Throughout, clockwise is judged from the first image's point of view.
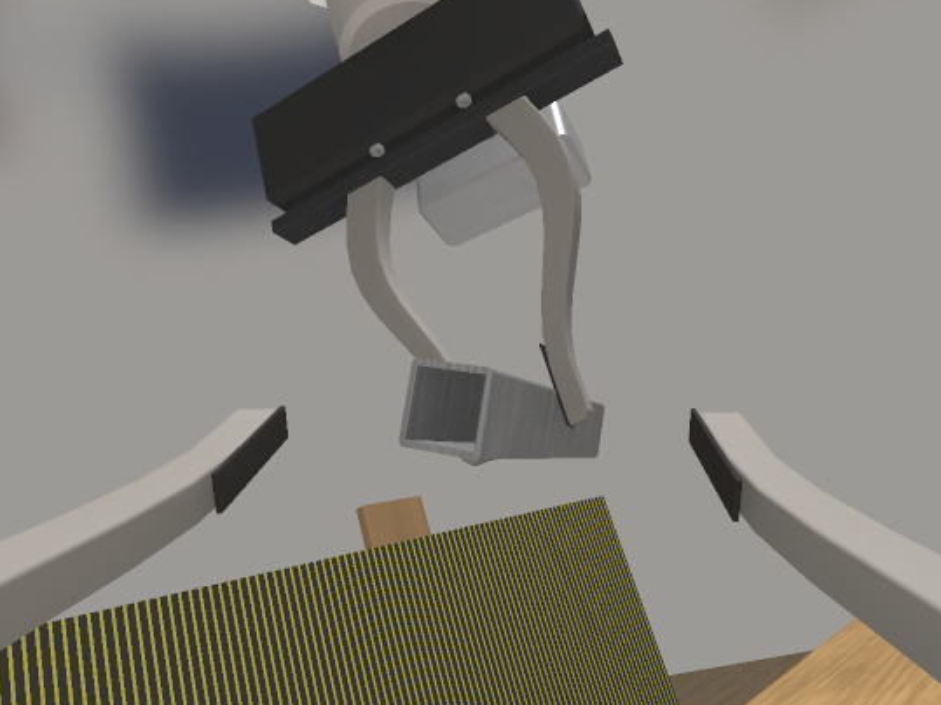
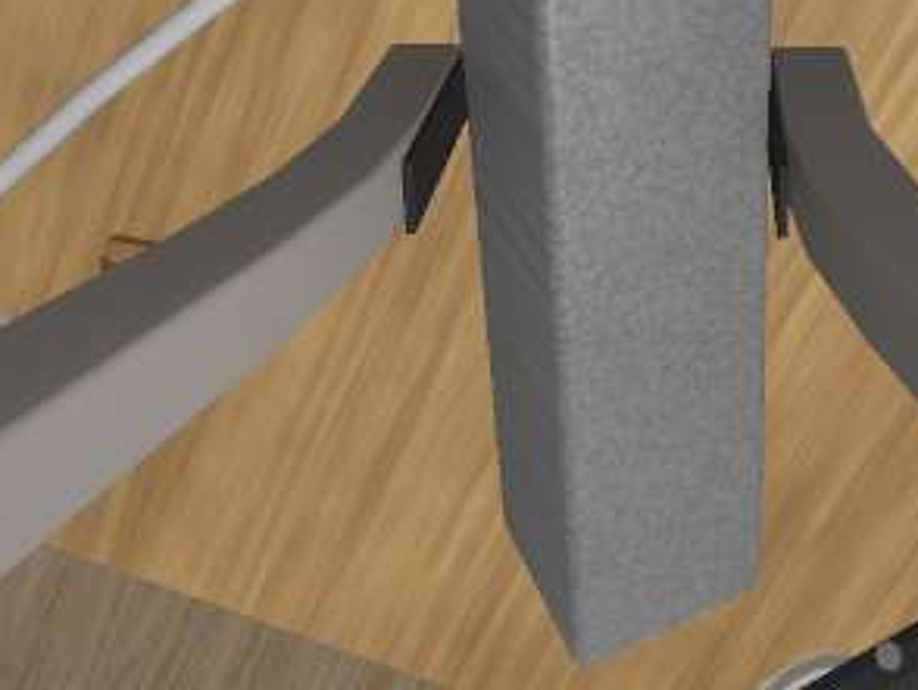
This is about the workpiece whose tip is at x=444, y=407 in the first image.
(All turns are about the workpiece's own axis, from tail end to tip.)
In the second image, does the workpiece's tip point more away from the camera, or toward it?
away
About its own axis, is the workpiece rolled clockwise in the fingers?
yes
